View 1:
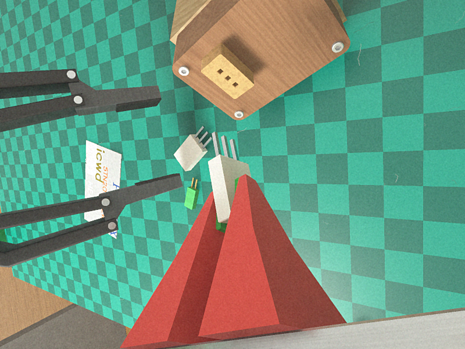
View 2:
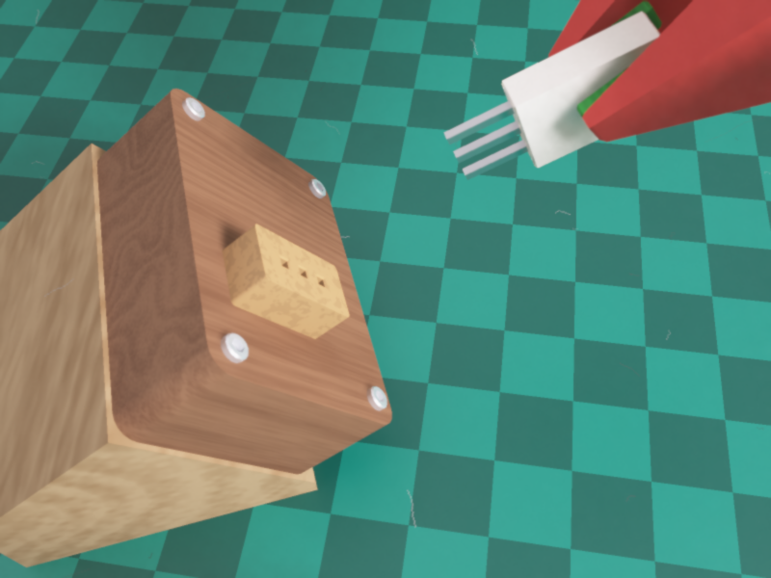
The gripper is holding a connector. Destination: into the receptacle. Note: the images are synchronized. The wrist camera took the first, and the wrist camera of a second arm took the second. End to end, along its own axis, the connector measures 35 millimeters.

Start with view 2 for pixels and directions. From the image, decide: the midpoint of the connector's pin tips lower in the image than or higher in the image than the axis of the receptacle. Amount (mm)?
1 mm higher
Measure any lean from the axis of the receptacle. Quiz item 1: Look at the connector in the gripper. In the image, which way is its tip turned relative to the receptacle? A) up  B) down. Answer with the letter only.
A
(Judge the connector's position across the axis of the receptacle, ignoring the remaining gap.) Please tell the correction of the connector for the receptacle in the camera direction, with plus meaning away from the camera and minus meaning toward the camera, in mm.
+2 mm
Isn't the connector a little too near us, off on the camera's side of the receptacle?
Yes
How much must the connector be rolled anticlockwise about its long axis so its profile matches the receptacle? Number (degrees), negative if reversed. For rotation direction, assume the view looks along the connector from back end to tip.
0.0
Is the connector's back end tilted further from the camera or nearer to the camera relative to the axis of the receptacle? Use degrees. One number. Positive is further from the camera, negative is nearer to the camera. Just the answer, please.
10.7
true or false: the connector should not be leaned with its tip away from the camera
false
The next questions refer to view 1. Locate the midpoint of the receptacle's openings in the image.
(228, 78)
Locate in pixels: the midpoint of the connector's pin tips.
(223, 136)
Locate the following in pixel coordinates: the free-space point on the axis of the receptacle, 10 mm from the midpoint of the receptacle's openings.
(228, 92)
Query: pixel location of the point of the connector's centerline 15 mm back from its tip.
(230, 171)
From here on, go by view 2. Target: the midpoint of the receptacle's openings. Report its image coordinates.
(304, 272)
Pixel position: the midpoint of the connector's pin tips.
(456, 157)
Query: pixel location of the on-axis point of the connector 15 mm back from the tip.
(540, 116)
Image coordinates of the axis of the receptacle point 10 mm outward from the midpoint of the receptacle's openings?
(343, 243)
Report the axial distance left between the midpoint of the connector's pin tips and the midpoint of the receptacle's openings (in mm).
37
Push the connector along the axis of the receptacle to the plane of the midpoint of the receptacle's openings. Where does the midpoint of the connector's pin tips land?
(297, 272)
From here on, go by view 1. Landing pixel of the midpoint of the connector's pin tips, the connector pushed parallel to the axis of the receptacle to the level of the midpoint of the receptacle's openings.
(223, 76)
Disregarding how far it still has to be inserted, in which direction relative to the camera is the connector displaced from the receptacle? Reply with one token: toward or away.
toward
